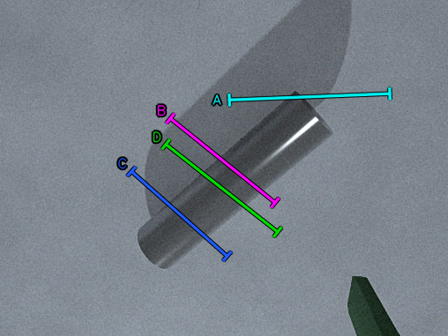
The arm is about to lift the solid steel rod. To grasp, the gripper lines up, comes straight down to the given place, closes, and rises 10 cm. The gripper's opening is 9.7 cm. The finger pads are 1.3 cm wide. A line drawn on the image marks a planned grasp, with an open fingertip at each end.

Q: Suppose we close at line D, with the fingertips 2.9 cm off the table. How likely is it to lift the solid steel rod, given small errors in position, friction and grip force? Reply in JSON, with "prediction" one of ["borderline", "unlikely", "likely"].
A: {"prediction": "unlikely"}
